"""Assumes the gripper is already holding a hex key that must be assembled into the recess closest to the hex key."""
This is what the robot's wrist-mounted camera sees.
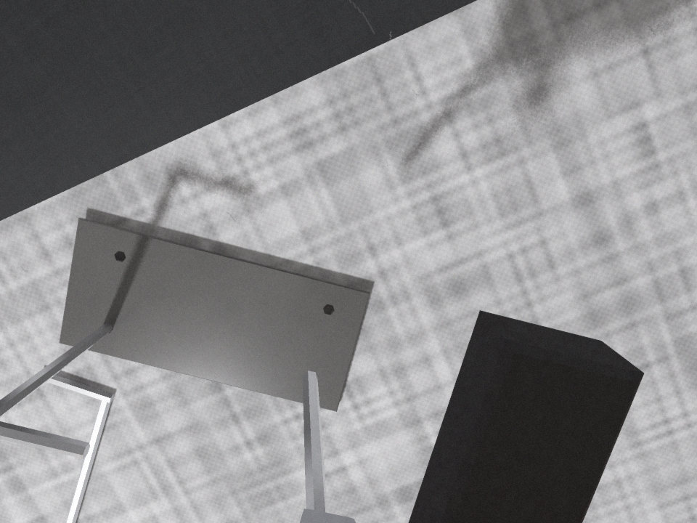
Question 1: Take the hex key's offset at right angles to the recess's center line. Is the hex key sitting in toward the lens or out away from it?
in

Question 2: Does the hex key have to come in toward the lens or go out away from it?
out

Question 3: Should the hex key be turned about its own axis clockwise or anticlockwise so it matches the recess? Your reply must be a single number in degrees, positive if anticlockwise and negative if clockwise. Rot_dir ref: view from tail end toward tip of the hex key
1

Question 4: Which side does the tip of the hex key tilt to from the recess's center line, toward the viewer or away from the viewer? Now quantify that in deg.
toward, 4°

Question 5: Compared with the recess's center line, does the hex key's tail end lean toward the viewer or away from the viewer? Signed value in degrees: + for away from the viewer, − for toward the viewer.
4

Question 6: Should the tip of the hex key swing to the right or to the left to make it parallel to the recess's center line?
right
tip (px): (310, 376)
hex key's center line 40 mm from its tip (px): (315, 482)
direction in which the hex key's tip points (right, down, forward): [-0.09, -0.31, 0.95]
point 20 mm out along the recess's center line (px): (325, 327)
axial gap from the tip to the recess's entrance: 65 mm
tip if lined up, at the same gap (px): (316, 384)
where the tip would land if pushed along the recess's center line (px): (324, 304)
